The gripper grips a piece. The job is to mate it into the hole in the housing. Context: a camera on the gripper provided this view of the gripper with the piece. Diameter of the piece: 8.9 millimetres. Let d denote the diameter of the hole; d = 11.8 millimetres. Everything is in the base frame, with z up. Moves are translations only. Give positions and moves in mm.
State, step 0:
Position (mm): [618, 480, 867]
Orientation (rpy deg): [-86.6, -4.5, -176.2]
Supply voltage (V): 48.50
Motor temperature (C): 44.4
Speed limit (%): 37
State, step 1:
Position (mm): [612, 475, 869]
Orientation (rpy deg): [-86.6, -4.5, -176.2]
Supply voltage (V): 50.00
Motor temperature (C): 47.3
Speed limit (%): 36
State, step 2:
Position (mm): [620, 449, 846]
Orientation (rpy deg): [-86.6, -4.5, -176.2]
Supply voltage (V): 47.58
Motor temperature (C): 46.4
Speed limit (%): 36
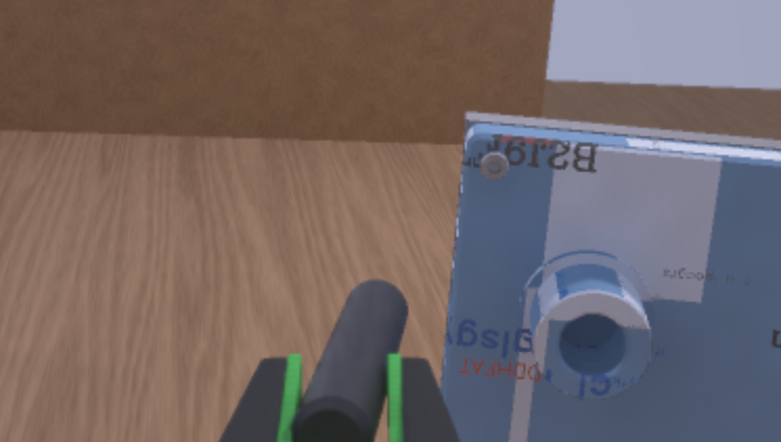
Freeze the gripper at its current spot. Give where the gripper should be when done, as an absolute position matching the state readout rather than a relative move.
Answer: [620, 449, 846]
